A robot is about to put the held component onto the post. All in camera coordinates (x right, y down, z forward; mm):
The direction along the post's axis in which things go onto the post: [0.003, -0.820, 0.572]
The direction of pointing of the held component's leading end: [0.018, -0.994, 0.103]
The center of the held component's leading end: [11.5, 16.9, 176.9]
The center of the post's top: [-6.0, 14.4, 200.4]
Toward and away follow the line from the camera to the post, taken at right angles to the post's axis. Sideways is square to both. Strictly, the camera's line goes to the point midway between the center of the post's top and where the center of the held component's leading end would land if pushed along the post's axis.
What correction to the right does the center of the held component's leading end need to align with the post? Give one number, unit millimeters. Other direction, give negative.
-18
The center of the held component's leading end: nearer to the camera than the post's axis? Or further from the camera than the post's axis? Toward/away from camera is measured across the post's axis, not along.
nearer
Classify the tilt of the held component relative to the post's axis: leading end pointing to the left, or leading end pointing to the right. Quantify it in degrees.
1.3° right
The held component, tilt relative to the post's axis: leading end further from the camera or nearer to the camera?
nearer
